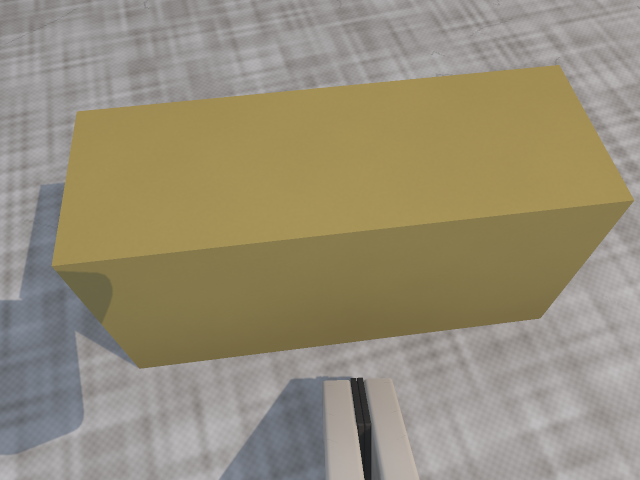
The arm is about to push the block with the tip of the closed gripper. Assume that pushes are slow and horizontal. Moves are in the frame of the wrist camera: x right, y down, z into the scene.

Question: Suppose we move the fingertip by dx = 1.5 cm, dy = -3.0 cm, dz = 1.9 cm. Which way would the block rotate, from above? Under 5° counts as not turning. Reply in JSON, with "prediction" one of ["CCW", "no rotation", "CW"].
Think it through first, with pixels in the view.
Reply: The push goes from (357, 404) to (402, 284).
In the view, it goes mostly up.
The center of mass is at (335, 227). Projected to the push's height, it's at (334, 267).
The push's line passes right of the center of mass.
Pushing up, right of the center of mass, turns it counterclockwise.
Answer: {"prediction": "CCW"}
